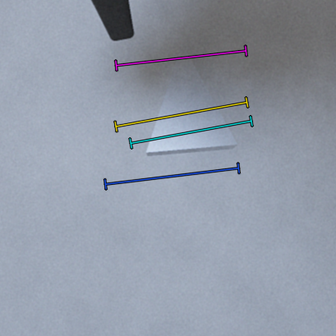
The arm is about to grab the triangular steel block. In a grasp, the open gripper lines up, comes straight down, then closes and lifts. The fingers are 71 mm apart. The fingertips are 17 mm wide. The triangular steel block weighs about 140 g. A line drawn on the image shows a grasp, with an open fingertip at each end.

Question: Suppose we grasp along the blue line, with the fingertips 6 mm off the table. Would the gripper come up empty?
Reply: Yes
